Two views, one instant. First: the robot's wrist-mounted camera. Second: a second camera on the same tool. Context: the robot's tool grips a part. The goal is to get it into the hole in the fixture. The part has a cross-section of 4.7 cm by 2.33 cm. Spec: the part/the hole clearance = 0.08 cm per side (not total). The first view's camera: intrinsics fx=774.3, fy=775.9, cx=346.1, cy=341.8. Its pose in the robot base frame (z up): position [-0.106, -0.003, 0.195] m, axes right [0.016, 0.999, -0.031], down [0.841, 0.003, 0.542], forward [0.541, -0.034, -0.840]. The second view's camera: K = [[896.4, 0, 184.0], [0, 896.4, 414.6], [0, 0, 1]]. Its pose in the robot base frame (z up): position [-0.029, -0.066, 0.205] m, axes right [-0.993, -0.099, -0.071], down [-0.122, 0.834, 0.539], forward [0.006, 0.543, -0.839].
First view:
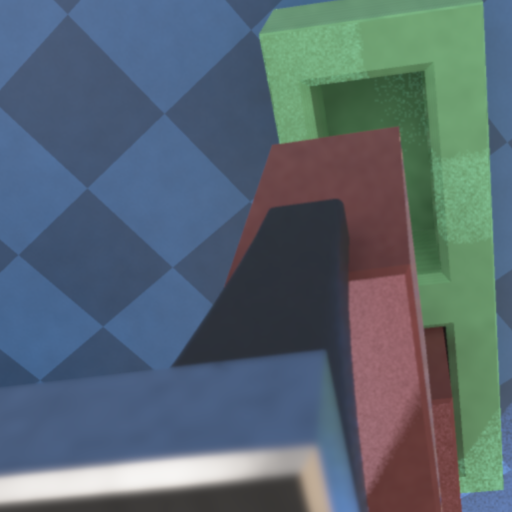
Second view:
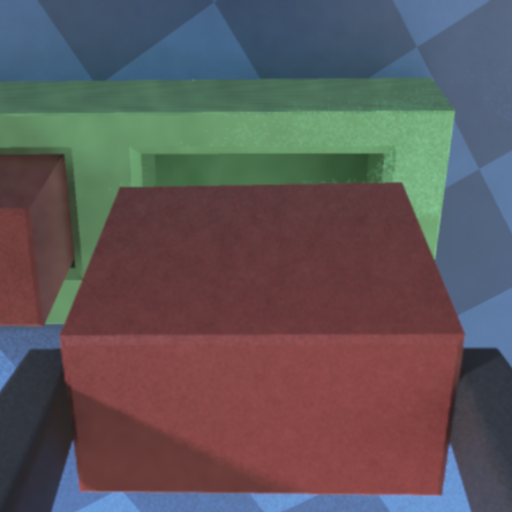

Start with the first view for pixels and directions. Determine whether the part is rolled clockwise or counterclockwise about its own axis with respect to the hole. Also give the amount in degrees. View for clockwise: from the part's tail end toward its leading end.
Counterclockwise, 1°

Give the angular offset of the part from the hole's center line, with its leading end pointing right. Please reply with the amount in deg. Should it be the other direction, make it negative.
0

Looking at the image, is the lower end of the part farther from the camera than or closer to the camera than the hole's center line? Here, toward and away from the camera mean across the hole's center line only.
Farther

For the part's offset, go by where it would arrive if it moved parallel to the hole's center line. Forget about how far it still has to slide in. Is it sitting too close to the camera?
No
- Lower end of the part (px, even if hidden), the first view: (354, 250)
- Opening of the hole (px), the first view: (379, 188)
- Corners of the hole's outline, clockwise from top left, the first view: (308, 88), (425, 72), (442, 276), (341, 287)
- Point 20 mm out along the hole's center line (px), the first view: (380, 224)
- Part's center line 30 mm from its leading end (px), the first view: (350, 330)
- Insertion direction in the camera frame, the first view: [0.03, -0.54, 0.84]
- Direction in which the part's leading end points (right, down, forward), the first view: [0.03, -0.54, 0.84]
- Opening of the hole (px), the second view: (260, 216)
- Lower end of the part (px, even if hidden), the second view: (258, 248)
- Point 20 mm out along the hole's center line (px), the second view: (260, 254)
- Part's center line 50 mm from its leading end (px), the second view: (258, 398)
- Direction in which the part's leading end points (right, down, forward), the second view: [0.07, -0.54, 0.84]
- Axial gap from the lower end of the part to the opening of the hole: 29.9 mm
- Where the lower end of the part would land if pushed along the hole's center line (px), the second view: (259, 192)
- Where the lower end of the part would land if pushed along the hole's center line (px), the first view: (357, 192)
